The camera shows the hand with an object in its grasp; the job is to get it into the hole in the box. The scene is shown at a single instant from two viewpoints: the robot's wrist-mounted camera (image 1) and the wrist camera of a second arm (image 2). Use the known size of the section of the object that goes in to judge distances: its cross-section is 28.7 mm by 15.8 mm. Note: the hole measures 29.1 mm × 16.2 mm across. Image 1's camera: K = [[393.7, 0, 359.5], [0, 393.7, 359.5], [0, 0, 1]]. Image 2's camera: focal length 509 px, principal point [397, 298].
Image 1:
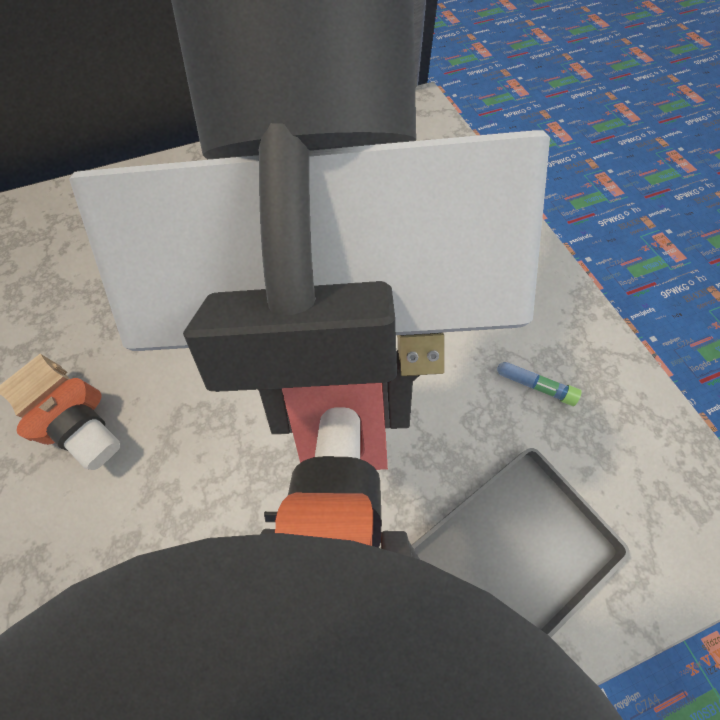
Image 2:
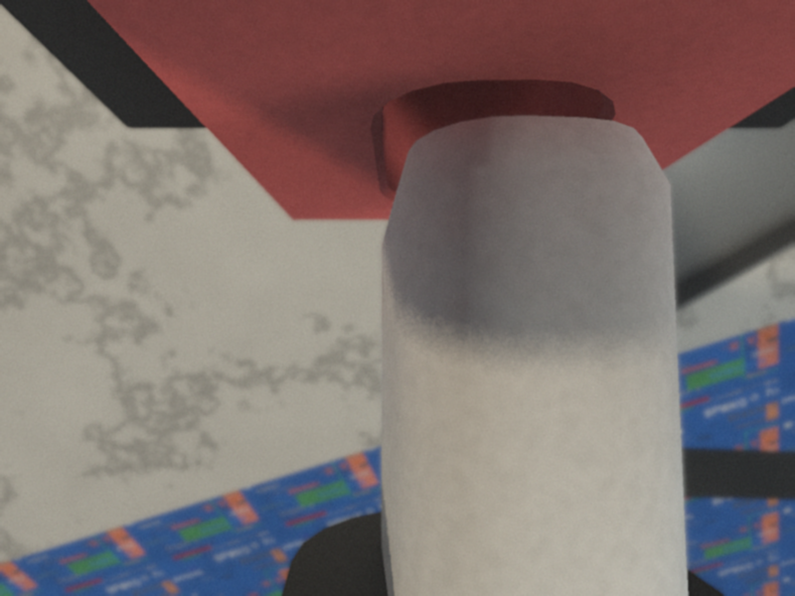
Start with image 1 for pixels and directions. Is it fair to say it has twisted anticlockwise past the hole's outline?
No

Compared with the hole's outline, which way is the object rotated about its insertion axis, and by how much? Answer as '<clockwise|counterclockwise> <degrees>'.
clockwise 5

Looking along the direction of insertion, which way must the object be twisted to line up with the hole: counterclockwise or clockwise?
counterclockwise

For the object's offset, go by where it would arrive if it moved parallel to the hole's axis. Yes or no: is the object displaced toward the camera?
Yes

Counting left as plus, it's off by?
1 mm

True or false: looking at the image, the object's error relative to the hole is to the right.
False

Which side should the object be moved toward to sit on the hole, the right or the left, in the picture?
right
